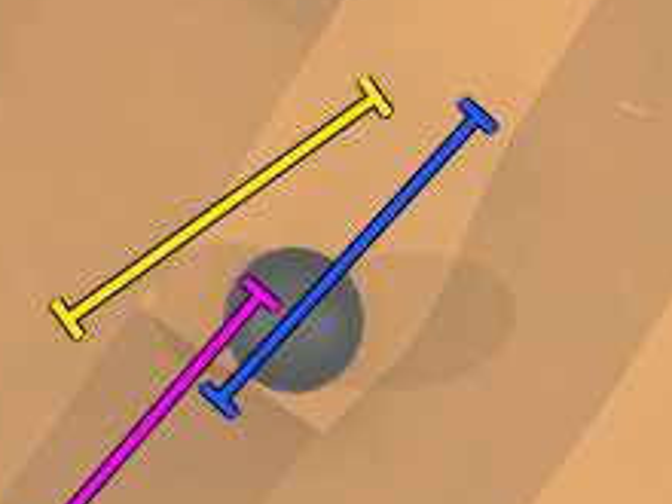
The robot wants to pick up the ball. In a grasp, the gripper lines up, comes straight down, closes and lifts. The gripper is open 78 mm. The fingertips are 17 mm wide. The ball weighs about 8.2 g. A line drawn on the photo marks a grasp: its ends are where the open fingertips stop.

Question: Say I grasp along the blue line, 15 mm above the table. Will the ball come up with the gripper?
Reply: Yes
